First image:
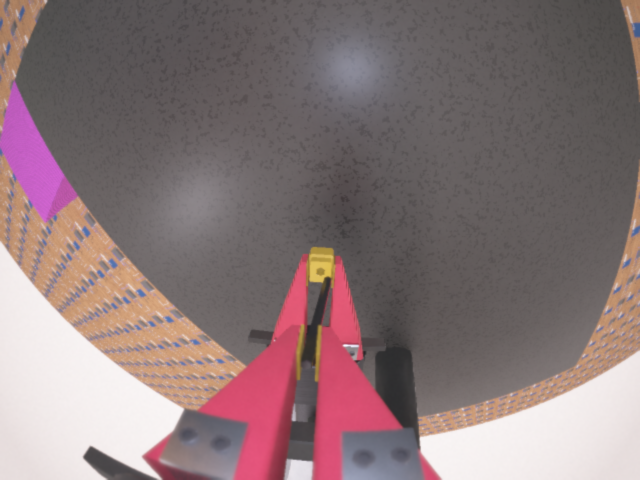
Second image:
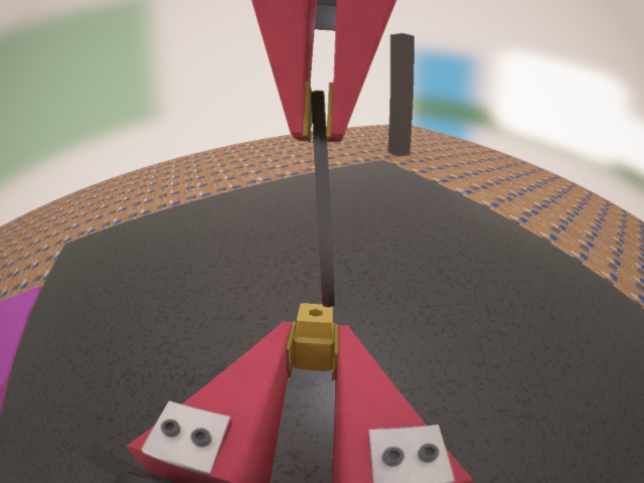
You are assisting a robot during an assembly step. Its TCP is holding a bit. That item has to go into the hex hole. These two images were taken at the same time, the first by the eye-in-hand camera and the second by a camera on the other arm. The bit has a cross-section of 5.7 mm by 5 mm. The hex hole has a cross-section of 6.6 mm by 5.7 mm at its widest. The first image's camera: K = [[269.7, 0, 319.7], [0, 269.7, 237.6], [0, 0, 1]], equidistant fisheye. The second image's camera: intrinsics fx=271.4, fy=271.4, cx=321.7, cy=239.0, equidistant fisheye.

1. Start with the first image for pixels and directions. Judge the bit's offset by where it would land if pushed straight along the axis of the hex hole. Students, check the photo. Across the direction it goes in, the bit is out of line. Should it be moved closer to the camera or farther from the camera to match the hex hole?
Closer

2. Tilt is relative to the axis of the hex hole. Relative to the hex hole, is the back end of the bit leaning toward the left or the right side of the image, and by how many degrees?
Toward the left side, 5.4 degrees

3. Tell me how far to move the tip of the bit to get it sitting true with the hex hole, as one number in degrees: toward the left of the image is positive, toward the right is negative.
5.4°

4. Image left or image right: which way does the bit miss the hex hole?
Image right

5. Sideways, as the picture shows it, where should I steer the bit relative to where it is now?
Further left

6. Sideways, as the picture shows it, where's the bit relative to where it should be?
Too far right
